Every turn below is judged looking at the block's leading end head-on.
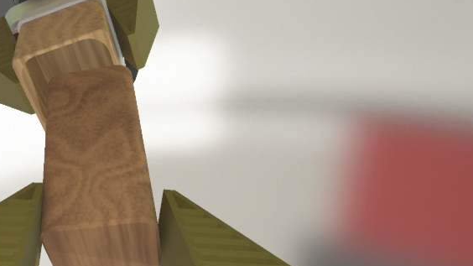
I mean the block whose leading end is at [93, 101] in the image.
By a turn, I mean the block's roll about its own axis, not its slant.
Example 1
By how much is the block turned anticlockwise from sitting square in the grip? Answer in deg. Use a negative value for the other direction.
-12
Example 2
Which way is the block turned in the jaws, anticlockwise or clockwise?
clockwise
